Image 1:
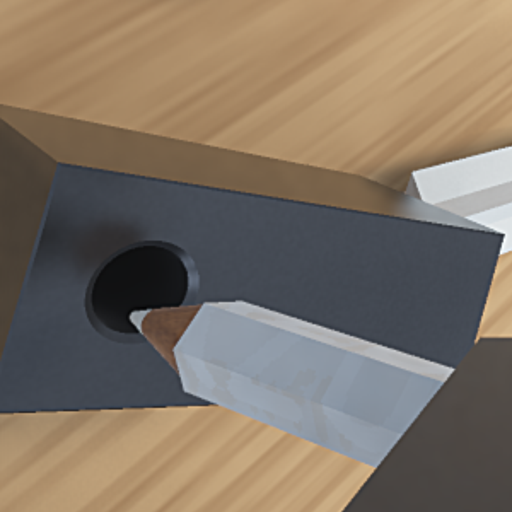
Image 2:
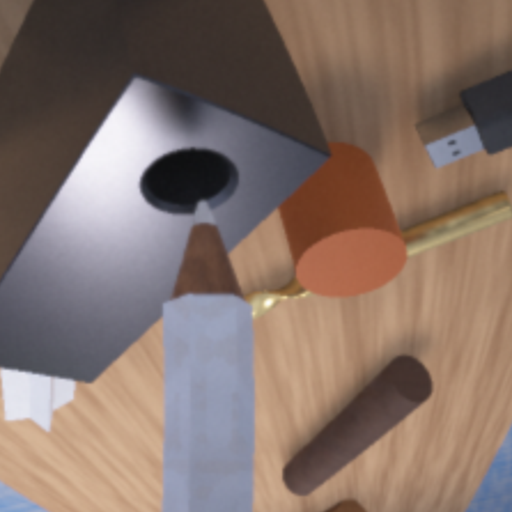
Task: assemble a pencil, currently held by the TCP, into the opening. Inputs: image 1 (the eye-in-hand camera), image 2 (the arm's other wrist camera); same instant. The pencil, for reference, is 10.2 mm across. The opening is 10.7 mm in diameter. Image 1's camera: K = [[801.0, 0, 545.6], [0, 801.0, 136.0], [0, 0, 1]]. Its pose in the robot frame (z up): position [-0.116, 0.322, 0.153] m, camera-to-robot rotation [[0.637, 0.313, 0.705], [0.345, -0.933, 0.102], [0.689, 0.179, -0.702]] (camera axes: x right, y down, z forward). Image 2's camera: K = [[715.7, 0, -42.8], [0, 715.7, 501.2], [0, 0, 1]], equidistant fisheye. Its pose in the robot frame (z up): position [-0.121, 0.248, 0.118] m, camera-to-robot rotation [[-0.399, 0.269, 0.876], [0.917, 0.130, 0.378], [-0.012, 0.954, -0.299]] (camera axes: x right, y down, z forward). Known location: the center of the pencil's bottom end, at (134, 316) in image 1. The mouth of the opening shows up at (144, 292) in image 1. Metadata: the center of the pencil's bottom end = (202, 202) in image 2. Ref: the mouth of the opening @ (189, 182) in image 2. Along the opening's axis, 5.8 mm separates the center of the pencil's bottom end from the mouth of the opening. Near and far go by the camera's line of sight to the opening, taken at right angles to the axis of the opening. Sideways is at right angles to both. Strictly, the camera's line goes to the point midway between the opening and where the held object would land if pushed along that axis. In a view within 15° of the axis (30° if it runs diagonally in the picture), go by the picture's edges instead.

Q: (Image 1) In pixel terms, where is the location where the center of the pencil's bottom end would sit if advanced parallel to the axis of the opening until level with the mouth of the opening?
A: (117, 299)
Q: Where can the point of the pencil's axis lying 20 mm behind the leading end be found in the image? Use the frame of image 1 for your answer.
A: (269, 364)
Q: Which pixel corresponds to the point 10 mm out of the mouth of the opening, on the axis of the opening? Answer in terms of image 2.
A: (203, 246)
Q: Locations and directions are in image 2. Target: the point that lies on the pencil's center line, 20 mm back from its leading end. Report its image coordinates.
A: (209, 372)
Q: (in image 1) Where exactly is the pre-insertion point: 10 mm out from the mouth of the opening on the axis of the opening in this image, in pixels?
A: (175, 321)
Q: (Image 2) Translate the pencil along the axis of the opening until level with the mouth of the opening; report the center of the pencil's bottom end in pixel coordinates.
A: (194, 166)
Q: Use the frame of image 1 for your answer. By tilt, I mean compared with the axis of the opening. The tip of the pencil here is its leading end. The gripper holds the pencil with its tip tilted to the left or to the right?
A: The tip is tilted to the left.
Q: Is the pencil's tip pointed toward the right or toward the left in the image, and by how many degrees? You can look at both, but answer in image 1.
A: Toward the left, 20°
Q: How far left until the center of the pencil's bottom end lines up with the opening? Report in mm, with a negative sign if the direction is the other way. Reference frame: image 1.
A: -2.9
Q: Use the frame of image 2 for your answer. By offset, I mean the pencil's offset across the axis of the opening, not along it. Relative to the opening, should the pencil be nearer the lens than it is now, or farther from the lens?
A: Farther
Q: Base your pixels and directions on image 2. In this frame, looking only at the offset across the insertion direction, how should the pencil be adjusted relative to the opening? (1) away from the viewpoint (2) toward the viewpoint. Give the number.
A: 1
